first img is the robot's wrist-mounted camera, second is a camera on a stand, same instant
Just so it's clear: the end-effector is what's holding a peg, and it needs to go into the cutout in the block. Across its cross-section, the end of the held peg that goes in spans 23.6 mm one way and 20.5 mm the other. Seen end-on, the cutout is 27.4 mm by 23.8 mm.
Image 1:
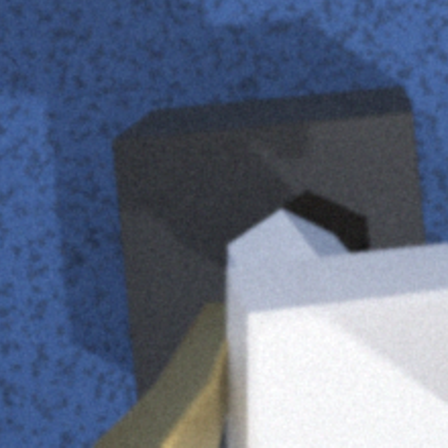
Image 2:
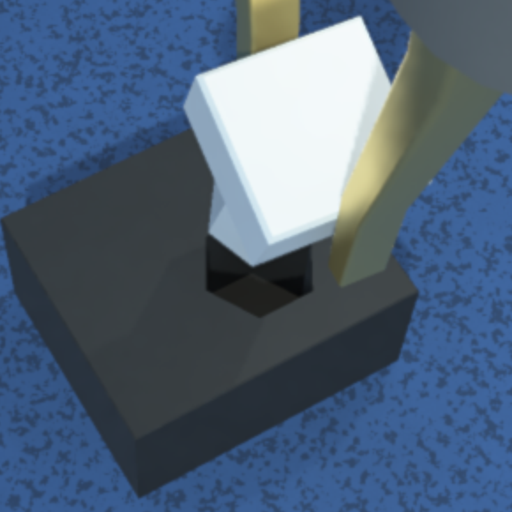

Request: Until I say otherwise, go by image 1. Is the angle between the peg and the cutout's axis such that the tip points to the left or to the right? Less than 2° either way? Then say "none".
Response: left
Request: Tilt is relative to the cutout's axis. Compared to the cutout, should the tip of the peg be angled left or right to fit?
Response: Right.
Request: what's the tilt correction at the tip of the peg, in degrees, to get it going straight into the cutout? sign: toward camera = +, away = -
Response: +4°
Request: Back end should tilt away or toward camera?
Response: away
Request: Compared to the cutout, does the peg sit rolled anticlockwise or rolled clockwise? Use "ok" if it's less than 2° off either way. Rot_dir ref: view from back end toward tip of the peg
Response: clockwise
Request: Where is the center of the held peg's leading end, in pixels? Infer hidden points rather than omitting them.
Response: x=280, y=269
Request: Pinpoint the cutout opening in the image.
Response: x=312, y=256
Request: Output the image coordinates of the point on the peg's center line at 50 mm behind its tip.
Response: x=358, y=396
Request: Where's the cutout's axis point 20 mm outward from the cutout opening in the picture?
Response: x=306, y=294
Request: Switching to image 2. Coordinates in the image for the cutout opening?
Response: x=259, y=263
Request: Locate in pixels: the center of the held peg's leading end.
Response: x=256, y=214
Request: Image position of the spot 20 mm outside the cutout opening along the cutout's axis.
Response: x=263, y=217
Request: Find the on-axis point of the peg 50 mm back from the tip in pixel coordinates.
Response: x=305, y=143
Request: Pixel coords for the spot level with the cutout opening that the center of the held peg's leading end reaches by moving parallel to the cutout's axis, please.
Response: x=254, y=241
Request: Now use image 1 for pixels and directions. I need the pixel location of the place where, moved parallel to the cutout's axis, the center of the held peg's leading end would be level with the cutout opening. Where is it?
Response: x=285, y=248
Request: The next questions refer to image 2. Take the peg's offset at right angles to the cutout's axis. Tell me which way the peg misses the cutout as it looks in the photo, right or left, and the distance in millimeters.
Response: Left, 1.5 millimeters
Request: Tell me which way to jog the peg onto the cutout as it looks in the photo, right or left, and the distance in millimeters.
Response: Right, 1.5 millimeters
